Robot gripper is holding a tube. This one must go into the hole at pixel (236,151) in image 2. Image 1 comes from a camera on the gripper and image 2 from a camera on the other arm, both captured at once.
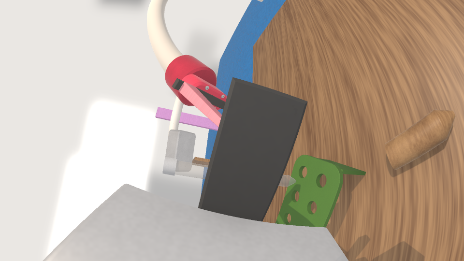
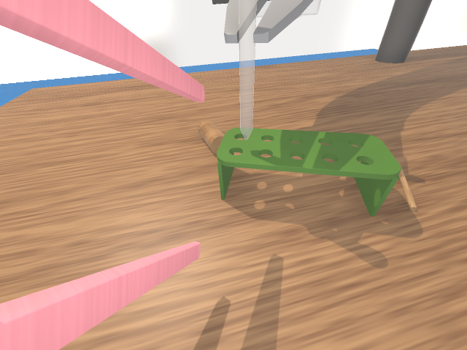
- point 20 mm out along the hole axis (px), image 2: (235, 126)
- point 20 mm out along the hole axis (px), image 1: (284, 170)
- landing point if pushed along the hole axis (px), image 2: (246, 149)
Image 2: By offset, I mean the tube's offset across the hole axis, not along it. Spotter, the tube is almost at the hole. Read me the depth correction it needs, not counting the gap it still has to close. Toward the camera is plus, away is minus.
+2.5 mm
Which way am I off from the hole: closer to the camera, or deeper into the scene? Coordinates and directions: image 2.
Deeper into the scene.
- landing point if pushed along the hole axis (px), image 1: (303, 181)
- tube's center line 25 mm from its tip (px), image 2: (246, 105)
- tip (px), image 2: (246, 139)
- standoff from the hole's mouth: 8.7 mm
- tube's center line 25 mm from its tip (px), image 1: (269, 179)
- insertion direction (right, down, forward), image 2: [0.04, 0.77, 0.64]
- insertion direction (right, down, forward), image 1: [0.93, 0.20, 0.31]
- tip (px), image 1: (295, 181)
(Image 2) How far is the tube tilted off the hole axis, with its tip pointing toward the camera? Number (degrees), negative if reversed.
-1
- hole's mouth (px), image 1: (302, 171)
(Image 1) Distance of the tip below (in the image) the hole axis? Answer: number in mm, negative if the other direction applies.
8.1
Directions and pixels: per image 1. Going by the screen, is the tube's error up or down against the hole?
The error is down on the screen.
